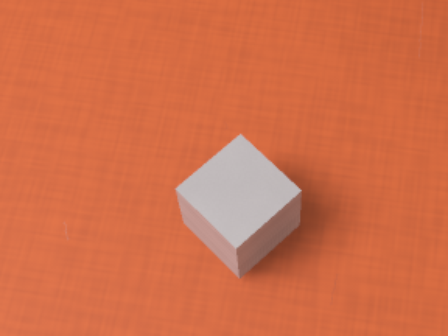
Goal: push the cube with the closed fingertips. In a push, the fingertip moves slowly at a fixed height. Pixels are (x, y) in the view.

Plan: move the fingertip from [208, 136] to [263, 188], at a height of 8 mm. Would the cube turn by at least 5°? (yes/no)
yes
